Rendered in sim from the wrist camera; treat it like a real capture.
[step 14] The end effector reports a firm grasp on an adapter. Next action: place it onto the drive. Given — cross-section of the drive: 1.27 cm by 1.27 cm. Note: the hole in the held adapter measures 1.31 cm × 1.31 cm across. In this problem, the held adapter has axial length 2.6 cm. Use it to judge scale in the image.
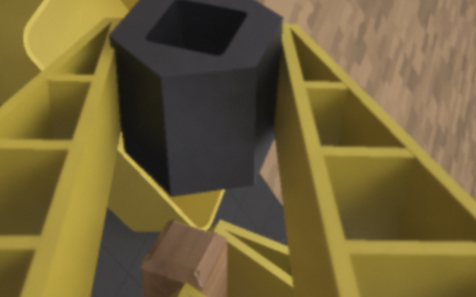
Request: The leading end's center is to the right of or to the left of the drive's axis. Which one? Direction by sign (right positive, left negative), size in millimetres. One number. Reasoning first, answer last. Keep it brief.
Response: Leading end at x=202, y=143, drive at x=184, y=245
Gap along the axis ≈ 17.6 mm
Pushed straight on, it lands at x=203, y=210
Its miss has a component of 21.1 px right
Scale that way ≈ 5.25 px/mm
Offset = 21.1 / 5.25 = 4.0 mm
Answer: 4.0
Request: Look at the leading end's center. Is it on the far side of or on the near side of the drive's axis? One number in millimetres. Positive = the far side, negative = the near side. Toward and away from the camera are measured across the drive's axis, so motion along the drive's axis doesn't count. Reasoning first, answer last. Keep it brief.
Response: Leading end at x=202, y=143, drive at x=184, y=245
Gap along the axis ≈ 17.6 mm
Pushed straight on, it lands at x=203, y=210
Its miss has a component of 32.9 px to the far side
Scale that way ≈ 3.99 px/mm
Offset = 32.9 / 3.99 = 8.2 mm
Answer: 8.2
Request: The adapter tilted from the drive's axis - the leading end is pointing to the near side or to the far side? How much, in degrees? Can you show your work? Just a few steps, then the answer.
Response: If it were straight, the adapter would be seen about 49° from end-on
It's seen about 46° from end-on
Its back end leans 49 - 46 = 3° to the near side, so its leading end points to the far side
Answer: 3° to the far side
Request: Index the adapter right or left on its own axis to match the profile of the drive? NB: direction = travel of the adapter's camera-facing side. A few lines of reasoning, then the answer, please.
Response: Across its leading end, its midline runs from x=141, y=128 to x=266, y=158
Matched to the drive, that would run from x=142, y=126 to x=265, y=160
So it's rolled about 2° right
Answer: Left
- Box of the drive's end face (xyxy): [145, 217, 220, 275]
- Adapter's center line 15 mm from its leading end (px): x=199, y=78
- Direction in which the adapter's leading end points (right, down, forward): [-0.01, 0.79, 0.61]
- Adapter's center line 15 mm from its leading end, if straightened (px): x=200, y=76
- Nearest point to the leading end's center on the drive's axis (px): x=180, y=176
